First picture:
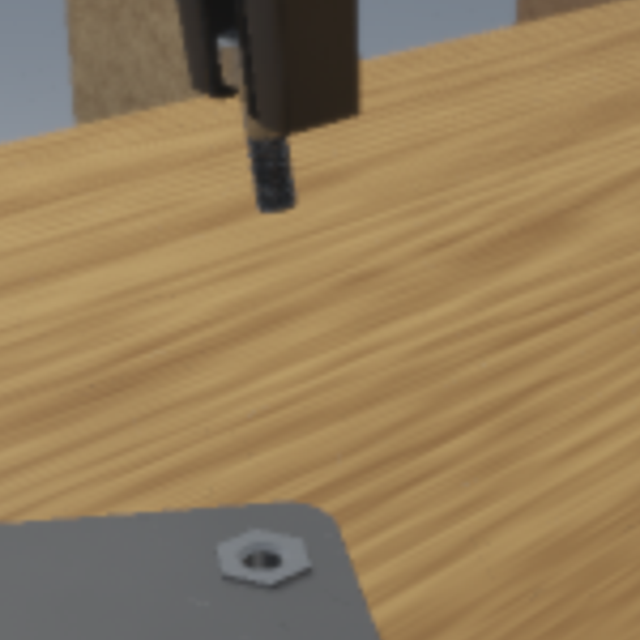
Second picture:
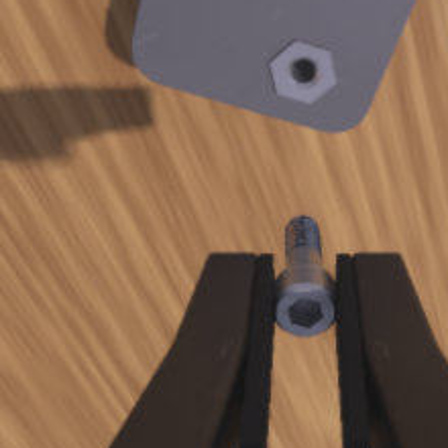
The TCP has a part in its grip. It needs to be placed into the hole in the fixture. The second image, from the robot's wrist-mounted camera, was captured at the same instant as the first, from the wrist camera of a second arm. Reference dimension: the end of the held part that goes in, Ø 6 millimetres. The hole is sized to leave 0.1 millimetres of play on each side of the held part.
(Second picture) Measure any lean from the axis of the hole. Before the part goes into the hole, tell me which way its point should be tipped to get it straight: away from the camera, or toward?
Toward
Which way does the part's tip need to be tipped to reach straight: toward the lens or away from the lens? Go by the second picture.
Toward the lens, by 9°.
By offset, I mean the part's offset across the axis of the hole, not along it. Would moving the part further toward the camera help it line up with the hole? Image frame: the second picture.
Yes
